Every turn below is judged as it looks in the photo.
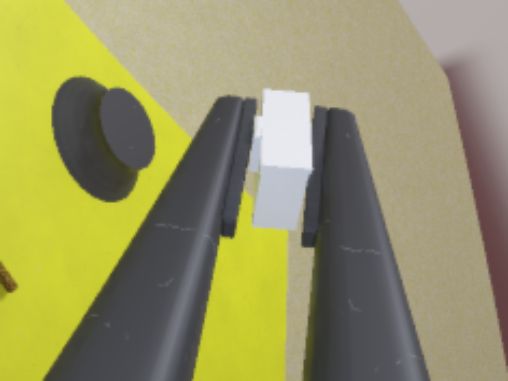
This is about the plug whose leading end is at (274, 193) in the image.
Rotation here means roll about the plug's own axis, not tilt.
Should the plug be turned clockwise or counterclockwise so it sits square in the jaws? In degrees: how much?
clockwise, 5 deg
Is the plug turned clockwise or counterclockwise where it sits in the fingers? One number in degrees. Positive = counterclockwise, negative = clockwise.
5
